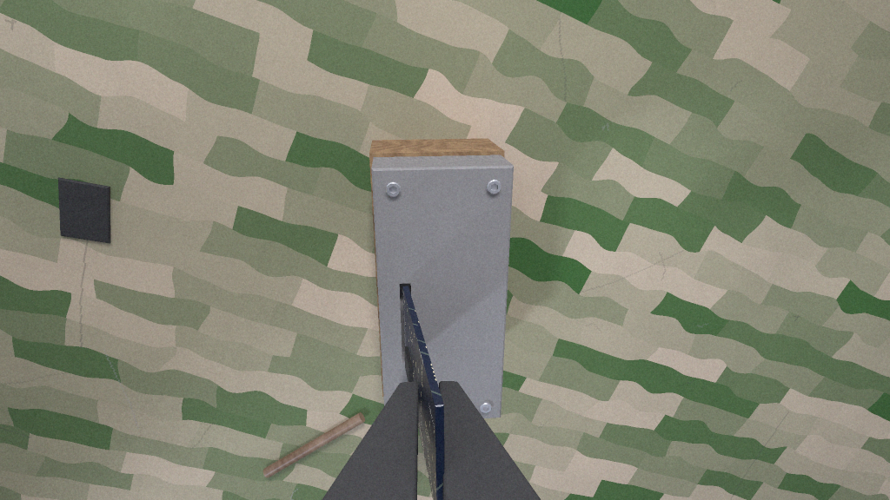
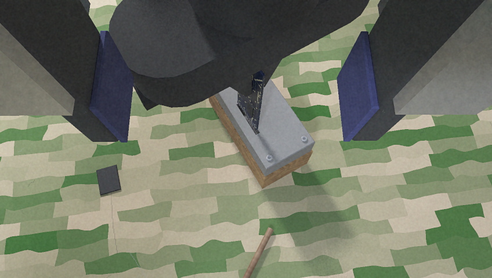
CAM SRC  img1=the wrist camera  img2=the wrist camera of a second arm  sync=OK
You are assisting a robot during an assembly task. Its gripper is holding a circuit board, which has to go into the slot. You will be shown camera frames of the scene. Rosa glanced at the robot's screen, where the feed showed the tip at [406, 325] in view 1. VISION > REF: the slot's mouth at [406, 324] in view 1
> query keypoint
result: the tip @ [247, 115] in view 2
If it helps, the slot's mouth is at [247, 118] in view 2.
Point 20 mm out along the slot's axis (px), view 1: [408, 362]
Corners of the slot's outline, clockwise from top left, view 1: [399, 283], [410, 283], [412, 361], [402, 362]
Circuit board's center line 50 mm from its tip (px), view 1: [433, 436]
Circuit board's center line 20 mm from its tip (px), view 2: [248, 99]
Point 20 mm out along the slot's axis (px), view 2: [248, 104]
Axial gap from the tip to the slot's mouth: 2.5 mm
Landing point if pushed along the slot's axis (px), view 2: [247, 117]
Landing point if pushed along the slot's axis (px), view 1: [406, 321]
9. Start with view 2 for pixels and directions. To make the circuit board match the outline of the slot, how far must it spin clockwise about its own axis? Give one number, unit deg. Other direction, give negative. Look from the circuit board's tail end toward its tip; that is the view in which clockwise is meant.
0
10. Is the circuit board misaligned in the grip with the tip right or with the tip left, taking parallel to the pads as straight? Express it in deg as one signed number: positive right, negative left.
-8
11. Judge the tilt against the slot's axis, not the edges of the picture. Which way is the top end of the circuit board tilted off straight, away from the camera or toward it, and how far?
Away from the camera, 5 degrees
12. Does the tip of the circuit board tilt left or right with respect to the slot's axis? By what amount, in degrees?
Left, 2 deg
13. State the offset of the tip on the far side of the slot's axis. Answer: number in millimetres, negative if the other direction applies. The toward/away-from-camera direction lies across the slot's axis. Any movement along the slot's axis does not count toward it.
0.7
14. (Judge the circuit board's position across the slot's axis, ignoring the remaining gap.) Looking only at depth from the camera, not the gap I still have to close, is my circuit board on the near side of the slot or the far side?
It's on the far side.
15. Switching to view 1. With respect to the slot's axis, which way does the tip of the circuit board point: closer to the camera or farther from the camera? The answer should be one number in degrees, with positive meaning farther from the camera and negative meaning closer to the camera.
4
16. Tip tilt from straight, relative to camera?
4° away from the camera.
